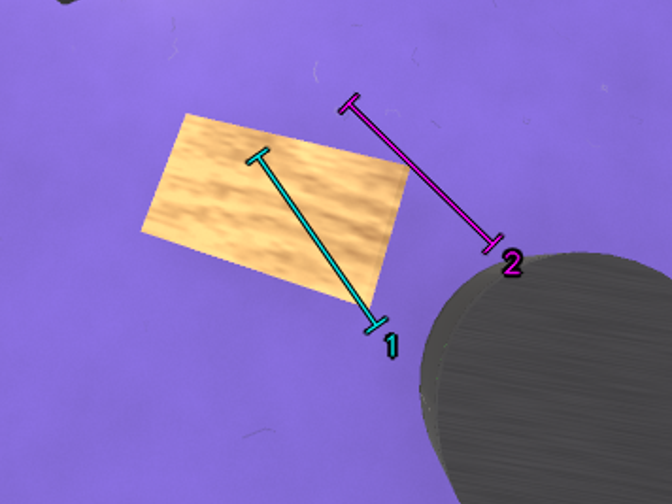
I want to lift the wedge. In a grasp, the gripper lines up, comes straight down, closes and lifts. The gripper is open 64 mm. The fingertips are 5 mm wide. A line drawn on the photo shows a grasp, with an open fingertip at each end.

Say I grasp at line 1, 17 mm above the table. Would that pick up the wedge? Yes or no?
No
